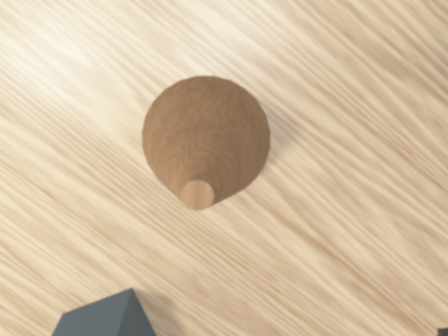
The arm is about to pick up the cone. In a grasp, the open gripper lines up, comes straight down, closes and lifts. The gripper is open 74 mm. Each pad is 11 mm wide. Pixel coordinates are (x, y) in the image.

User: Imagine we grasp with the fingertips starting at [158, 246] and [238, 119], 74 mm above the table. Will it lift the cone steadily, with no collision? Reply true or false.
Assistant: true
